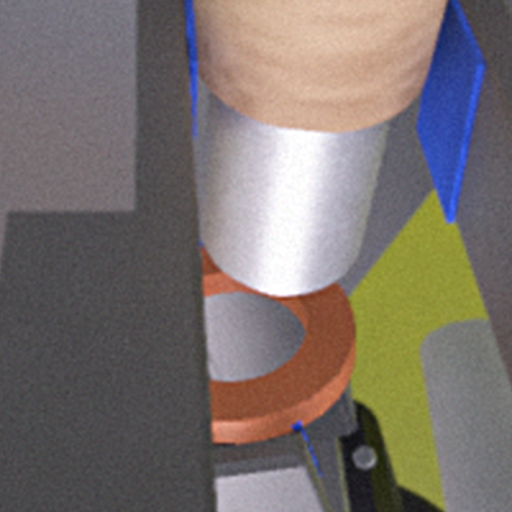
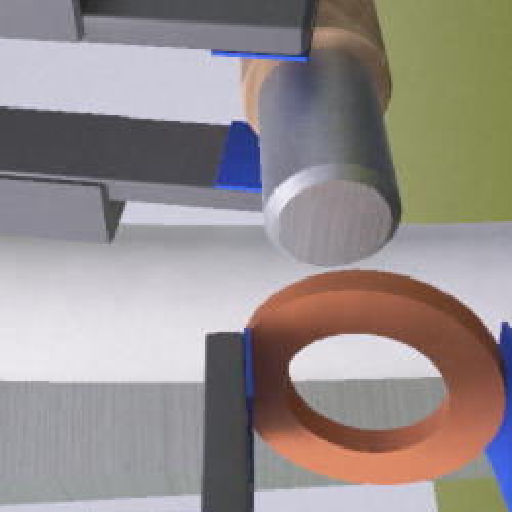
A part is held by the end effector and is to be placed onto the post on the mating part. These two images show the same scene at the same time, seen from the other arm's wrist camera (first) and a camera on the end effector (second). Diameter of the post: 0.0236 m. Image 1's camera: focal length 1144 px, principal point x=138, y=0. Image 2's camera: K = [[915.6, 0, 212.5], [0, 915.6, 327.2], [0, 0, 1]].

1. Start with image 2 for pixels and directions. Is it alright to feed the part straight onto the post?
No. Tilt the part's back end 12 degrees to the right and 9 degrees further from the camera, pivoting on its leading end. Shift the part 2 mm to the left and 5 mm nearer to the camera. Then push it straight on.
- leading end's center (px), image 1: x=231, y=323
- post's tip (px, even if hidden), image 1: x=278, y=232
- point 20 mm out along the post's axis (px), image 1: x=266, y=309
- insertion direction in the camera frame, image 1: [0.01, -0.74, -0.67]
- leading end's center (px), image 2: x=367, y=374
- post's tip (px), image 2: x=333, y=225
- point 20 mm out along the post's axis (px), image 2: x=345, y=312
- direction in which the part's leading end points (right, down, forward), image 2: [0.23, -0.64, 0.73]
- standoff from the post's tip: 29 mm
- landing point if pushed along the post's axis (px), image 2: x=348, y=246
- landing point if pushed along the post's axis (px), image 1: x=244, y=216

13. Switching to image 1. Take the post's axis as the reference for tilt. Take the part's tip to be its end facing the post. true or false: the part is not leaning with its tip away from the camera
false

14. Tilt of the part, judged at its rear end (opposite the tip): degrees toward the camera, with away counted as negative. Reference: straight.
12°
